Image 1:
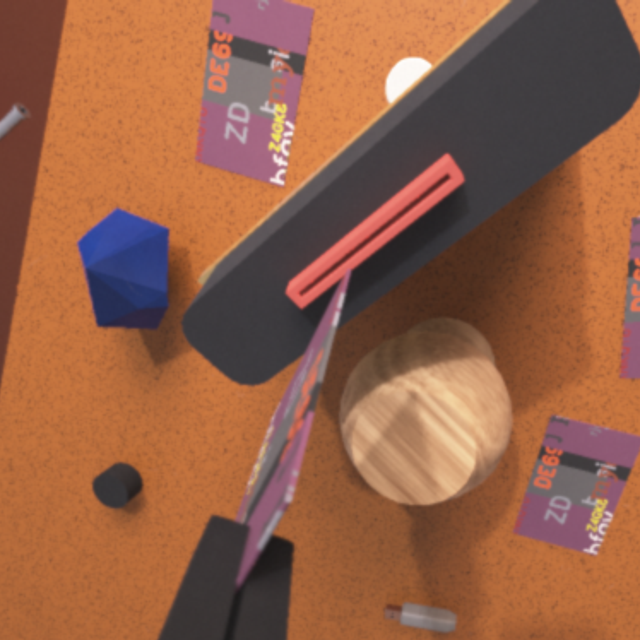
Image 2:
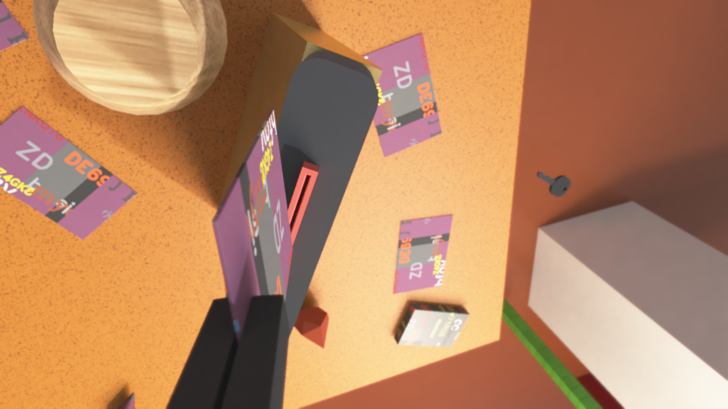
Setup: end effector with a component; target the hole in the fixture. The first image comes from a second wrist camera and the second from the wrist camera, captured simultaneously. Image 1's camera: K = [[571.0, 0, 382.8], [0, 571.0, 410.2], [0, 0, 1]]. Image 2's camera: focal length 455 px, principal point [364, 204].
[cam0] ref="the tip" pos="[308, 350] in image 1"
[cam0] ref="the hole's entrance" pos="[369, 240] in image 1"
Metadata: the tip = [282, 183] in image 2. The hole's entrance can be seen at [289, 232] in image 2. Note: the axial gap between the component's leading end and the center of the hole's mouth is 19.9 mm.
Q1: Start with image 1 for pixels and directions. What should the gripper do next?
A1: Twist the component 24 deg clockwise, as seen from its rear end. Move the component 11.2 mm to the right and 27.5 mm nearer to the camera. Then slide it straight in.
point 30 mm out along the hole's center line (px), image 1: [365, 283]
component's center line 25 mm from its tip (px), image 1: [292, 399]
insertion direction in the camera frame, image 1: [0.02, -0.59, 0.81]
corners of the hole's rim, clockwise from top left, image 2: [306, 175], [310, 177], [273, 282], [269, 281]
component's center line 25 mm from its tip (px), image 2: [275, 212]
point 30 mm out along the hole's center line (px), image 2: [279, 268]
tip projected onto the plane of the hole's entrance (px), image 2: [289, 166]
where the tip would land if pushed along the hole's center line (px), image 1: [316, 318]
